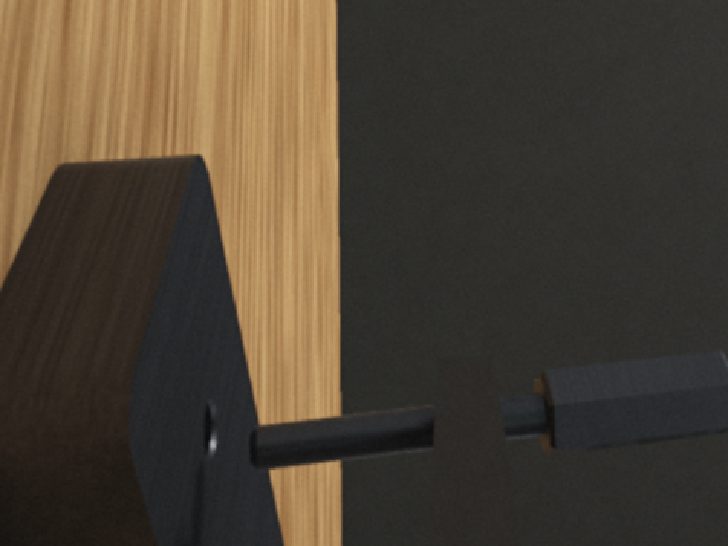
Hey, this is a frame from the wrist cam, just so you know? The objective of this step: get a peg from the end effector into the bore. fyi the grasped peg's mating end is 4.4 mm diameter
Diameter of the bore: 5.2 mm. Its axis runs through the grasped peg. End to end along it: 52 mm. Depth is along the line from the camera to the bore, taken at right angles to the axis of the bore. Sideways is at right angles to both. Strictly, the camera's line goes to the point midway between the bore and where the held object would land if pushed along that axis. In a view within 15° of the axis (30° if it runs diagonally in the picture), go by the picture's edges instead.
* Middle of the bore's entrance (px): (210, 429)
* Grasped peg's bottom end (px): (250, 449)
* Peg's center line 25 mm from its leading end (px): (490, 419)
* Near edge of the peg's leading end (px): (249, 449)
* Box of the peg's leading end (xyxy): [249, 433, 251, 464]
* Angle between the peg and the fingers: 96°
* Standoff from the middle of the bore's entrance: 4.7 mm
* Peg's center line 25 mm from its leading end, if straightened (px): (494, 429)
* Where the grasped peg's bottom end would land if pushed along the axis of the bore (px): (203, 452)

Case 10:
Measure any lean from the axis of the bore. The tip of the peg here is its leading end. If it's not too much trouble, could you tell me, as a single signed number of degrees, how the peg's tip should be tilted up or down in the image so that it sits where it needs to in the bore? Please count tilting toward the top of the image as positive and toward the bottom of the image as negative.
+2°

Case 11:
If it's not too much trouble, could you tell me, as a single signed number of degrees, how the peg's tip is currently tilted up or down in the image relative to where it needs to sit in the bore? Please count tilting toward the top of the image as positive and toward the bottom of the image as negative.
-2°

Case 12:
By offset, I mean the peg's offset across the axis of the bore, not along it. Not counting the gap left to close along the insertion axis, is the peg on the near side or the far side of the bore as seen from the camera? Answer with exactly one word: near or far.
near

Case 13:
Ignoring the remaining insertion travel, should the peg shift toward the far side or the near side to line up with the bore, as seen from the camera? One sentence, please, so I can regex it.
It should shift toward the far side.

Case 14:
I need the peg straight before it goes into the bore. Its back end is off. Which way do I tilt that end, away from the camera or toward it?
Toward the camera.

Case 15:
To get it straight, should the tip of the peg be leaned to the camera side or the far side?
Lean it 8° to the far side.
